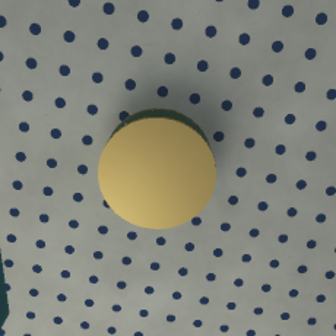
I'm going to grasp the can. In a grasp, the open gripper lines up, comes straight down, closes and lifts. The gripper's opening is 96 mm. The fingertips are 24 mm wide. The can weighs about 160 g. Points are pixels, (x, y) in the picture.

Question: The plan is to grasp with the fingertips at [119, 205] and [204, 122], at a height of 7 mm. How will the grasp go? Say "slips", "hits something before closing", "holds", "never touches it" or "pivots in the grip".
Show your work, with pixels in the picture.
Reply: Way in: clear.
The fingers overlap it by 28 mm from their tips.
Width at the pads: 84 mm
Once gripped, the pads press on it head-on.
Weight: about 160 g
Center of mass: [157, 167], 2 mm horizontally from the middle of where it's gripped
The pads can hold that.
Answer: holds
